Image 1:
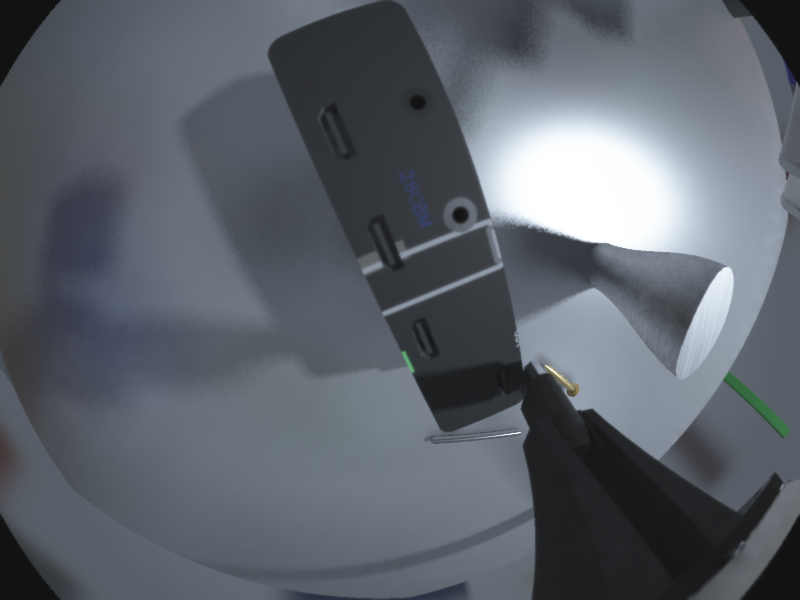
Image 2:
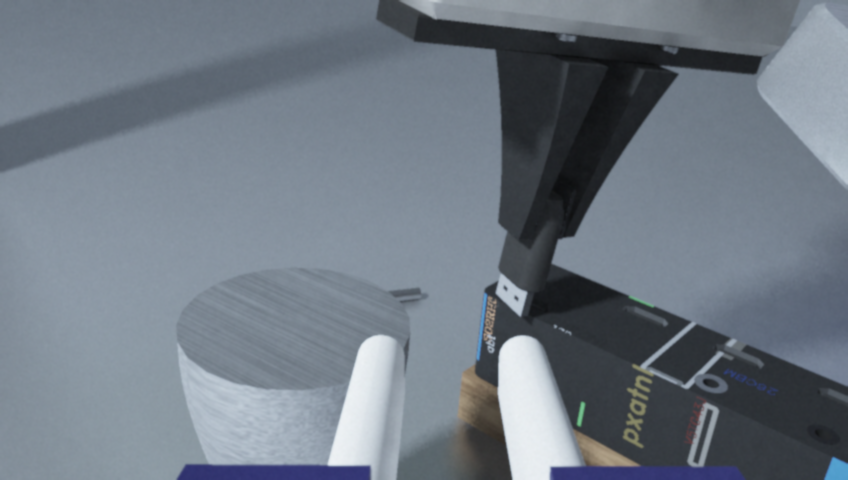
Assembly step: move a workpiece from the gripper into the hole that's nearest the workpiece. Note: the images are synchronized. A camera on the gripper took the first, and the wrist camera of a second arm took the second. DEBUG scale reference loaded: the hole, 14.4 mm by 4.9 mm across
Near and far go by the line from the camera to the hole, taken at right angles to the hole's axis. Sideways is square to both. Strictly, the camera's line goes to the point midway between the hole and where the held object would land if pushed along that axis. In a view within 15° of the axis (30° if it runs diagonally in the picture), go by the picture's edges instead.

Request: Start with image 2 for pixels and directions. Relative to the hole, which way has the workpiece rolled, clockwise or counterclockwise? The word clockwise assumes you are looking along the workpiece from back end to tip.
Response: clockwise
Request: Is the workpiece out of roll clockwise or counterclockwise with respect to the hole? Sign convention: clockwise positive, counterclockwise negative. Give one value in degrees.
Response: 22
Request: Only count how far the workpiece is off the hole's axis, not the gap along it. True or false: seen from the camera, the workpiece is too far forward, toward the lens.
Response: True
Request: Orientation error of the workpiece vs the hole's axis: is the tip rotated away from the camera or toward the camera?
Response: toward
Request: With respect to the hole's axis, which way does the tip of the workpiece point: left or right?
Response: left
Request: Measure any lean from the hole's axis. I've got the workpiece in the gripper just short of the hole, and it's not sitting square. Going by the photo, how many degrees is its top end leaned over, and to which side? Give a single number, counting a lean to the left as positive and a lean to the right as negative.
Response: -6°
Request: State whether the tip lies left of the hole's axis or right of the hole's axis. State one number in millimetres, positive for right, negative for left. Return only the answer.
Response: -5
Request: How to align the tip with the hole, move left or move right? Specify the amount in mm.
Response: 5 mm right
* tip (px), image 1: (526,377)
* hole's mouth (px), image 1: (504,382)
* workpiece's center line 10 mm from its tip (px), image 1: (537,395)
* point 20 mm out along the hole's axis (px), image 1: (529,422)
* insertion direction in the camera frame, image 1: [-0.11, -0.40, 0.91]
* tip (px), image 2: (513,304)
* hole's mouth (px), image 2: (530,301)
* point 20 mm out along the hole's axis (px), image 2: (539,244)
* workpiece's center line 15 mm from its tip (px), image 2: (525,261)
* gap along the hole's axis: 1 mm
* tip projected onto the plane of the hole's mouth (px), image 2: (513,308)
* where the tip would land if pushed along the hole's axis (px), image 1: (525,374)
